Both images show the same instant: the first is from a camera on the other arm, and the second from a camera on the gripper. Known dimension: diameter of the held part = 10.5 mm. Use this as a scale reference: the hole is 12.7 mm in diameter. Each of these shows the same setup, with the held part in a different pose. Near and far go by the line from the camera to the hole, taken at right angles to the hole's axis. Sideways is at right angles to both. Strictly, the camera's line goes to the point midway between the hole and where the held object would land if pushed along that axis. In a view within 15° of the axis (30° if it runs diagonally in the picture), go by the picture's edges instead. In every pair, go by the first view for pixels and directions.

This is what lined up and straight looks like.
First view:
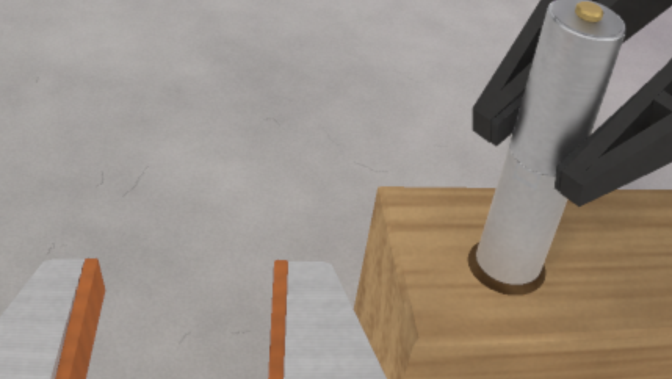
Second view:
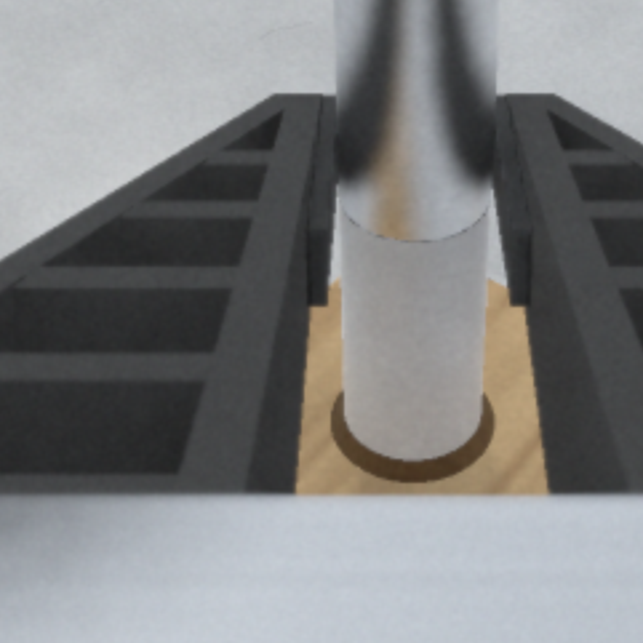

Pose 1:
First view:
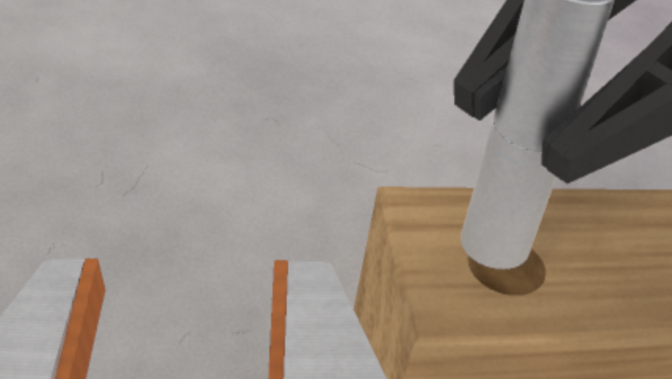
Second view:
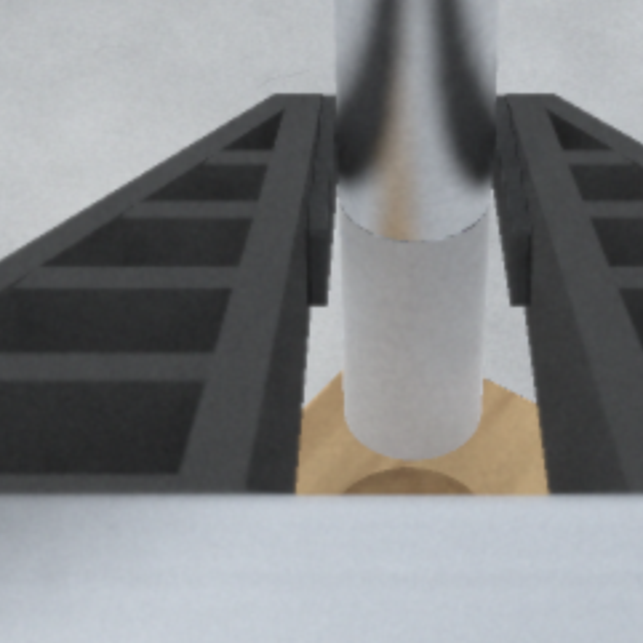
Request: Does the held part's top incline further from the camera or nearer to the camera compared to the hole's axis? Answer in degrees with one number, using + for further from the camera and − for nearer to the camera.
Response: 0

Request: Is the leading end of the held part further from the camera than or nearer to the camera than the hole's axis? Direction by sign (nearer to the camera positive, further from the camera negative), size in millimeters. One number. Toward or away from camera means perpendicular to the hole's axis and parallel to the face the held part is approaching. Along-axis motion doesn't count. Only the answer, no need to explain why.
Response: 4.7
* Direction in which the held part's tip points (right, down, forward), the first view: [-0.11, 0.77, 0.63]
